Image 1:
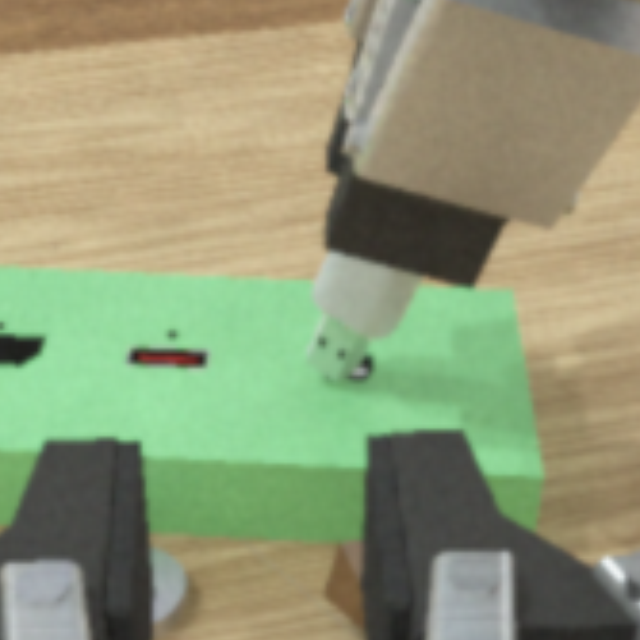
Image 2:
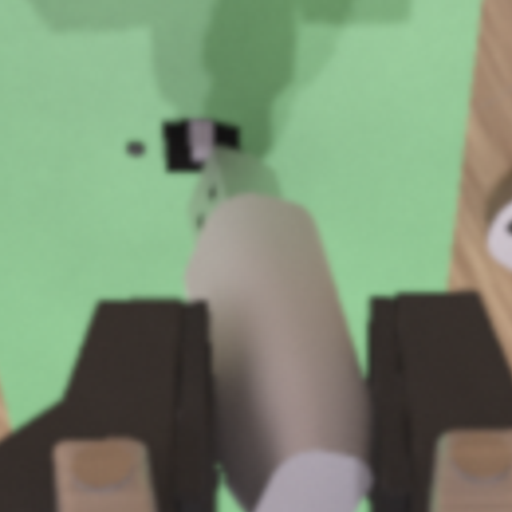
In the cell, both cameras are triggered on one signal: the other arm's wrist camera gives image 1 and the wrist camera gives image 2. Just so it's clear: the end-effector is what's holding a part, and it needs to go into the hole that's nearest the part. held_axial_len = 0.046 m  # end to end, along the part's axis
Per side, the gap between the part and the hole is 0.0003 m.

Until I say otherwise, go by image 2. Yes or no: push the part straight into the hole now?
No. Tilt the part's rear end 8° left and 17° farther from the camera, pivoting on its leading end. Roll it 24° counterclockwise, as seen from its rear end. Shift the part 3 mm left and 3 mm closer to the camera. Then push it straight in.
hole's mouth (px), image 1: (346, 366)
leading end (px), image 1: (329, 362)
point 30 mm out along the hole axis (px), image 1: (357, 200)
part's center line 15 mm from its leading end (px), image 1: (362, 293)
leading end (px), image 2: (232, 183)
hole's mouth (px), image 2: (202, 146)
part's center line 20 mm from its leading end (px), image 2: (262, 303)
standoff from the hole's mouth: 3 mm
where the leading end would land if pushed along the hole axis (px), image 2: (232, 163)
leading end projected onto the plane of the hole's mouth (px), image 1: (329, 375)
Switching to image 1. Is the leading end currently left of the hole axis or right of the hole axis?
left
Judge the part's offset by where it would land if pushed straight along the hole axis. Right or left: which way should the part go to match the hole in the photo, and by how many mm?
Right, 3 mm
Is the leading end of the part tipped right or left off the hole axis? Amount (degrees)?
17° left
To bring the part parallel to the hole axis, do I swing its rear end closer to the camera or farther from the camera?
farther
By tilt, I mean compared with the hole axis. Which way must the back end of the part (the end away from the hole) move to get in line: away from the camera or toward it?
Away from the camera
